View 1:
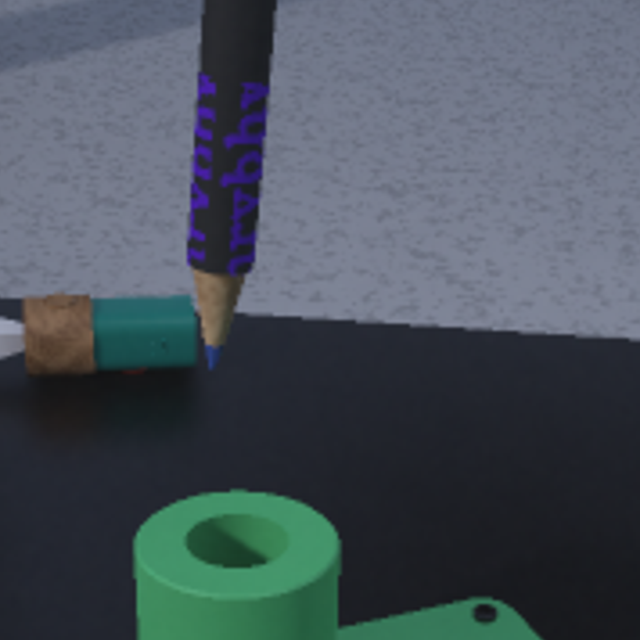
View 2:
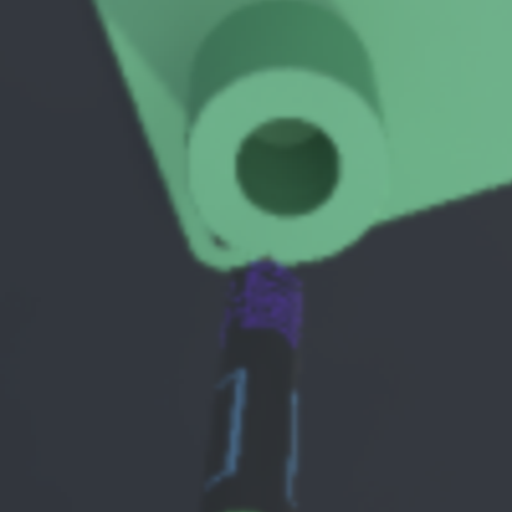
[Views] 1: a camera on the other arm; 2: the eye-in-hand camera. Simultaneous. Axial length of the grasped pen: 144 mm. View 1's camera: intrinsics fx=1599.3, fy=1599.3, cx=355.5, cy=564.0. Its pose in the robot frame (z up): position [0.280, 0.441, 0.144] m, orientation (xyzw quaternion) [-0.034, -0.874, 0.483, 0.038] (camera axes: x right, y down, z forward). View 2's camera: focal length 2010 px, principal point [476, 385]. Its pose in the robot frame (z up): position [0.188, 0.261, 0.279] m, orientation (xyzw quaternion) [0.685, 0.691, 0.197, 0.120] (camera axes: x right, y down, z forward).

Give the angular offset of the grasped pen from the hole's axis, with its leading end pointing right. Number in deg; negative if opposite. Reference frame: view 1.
-5
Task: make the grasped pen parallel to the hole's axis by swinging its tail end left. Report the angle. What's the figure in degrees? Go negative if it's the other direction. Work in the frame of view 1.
+5
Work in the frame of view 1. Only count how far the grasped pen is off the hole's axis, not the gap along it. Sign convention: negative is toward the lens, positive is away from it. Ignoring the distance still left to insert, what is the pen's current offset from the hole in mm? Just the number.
3
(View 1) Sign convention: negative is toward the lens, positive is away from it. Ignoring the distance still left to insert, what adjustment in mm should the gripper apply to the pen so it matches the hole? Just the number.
-3
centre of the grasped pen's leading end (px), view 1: [212, 367]
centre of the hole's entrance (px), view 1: [237, 540]
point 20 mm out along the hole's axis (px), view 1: [236, 399]
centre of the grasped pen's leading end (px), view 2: [267, 257]
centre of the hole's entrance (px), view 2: [288, 167]
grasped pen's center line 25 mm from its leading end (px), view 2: [261, 328]
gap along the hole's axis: 0.023 m
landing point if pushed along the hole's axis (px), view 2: [265, 188]
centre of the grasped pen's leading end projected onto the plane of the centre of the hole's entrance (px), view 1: [215, 529]
